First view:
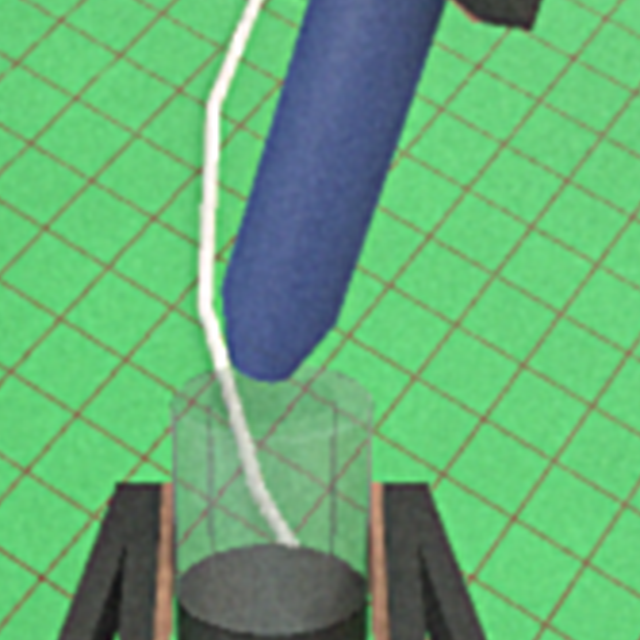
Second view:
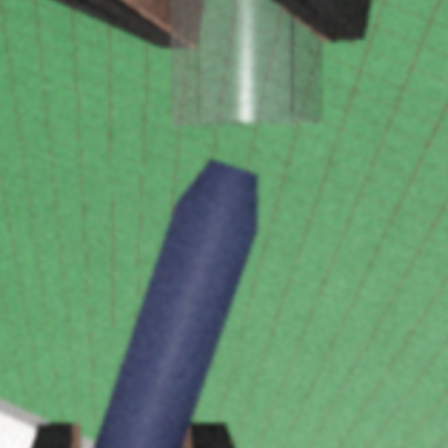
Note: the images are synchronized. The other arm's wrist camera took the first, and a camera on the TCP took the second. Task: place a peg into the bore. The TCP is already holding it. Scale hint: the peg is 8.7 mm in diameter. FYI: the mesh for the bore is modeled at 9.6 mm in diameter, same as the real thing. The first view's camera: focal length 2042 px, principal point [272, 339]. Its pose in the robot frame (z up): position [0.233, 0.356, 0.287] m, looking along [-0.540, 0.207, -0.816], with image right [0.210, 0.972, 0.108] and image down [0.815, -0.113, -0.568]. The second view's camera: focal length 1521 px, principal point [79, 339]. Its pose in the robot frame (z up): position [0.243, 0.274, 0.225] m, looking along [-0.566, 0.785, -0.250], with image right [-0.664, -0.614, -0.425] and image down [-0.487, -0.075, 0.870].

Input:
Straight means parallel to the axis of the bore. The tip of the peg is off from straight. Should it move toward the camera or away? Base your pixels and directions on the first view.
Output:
toward
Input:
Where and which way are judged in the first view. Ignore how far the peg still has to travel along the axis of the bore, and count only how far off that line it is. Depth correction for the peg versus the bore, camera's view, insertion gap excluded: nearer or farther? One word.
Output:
farther
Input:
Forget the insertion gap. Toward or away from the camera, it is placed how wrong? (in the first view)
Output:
Too much toward the camera
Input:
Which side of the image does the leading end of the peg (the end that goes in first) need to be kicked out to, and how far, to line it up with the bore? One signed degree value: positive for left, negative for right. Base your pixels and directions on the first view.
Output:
-16°
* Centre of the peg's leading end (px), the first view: [260, 362]
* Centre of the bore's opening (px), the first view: [272, 397]
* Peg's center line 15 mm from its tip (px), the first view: [318, 184]
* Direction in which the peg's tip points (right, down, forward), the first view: [-0.27, 0.82, 0.50]
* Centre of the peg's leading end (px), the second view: [233, 166]
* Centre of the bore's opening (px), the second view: [245, 124]
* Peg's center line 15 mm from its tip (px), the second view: [185, 307]
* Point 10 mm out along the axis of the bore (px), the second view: [244, 222]
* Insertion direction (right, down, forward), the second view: [-0.01, -0.99, -0.14]
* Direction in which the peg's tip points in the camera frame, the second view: [0.31, -0.94, -0.17]
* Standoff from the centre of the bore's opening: 4.1 mm
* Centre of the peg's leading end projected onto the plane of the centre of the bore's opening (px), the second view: [234, 124]
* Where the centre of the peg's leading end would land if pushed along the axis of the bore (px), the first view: [260, 415]
